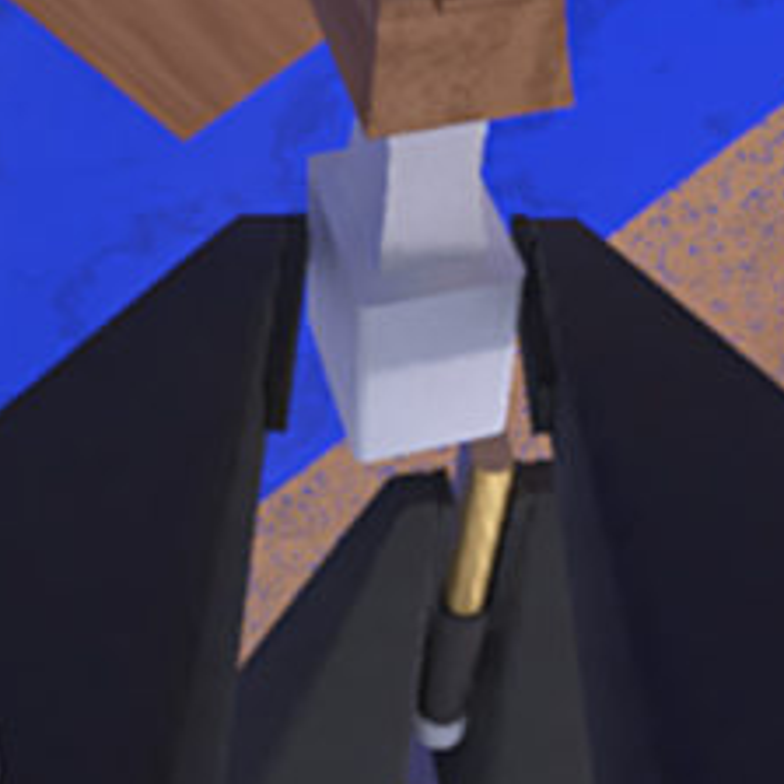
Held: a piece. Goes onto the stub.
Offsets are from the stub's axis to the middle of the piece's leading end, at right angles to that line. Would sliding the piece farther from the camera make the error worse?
No
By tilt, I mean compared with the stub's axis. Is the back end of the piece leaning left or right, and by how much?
Left, 3°
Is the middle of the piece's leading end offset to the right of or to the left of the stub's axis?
left
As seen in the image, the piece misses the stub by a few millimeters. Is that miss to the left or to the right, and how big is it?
To the left, 8.7 mm
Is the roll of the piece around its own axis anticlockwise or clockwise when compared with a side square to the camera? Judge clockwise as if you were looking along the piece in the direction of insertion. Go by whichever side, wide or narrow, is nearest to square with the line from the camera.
anticlockwise
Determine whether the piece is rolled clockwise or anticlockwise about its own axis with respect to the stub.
anticlockwise
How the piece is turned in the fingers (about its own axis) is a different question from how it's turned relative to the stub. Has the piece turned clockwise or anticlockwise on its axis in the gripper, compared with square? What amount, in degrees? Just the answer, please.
anticlockwise, 17°
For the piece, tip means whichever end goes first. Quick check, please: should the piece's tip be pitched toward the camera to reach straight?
No
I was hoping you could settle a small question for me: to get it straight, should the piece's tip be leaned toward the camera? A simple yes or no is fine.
No
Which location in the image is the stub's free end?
[488, 437]
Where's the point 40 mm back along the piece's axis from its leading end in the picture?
[424, 6]
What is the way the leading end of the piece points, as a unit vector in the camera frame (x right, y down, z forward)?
[-0.04, 0.75, 0.66]
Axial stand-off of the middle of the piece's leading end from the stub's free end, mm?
12.7 mm
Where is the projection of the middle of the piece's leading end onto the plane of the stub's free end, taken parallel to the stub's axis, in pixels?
[392, 453]
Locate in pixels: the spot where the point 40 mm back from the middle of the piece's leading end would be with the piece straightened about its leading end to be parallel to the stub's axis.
[446, 22]
